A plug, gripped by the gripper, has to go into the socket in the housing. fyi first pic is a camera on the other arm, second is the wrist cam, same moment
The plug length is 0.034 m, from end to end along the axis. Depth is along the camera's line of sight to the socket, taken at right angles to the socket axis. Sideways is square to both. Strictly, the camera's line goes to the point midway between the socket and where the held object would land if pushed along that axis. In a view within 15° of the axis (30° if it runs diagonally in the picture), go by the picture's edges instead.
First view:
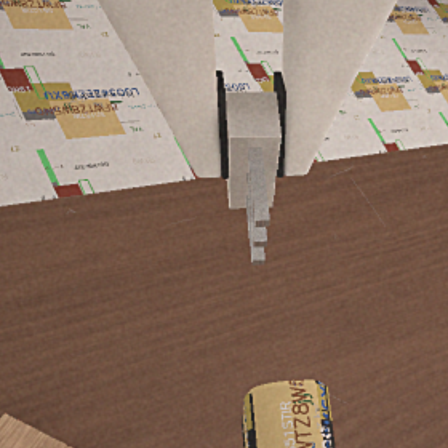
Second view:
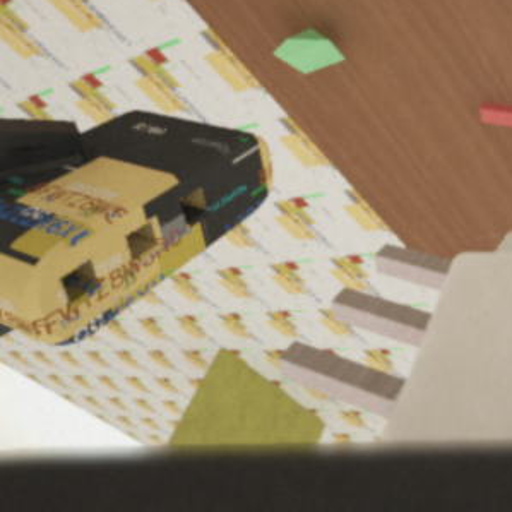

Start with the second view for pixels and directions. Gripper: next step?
It's lined up and straight, so guide it straight in.
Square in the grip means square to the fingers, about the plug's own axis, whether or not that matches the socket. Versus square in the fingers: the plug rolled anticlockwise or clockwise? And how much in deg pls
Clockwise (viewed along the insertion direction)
0°
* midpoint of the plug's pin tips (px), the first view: [260, 244]
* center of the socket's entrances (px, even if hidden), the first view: [276, 399]
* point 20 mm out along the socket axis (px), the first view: [268, 323]
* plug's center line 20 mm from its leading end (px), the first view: [253, 178]
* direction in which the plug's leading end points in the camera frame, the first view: [0.13, 0.95, -0.28]
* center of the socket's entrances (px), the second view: [144, 241]
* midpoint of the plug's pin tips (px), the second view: [339, 303]
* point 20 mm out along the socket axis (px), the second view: [229, 268]
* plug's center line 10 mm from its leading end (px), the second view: [395, 320]
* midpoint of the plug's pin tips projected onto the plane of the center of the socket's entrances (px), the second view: [144, 241]
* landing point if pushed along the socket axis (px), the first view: [276, 399]
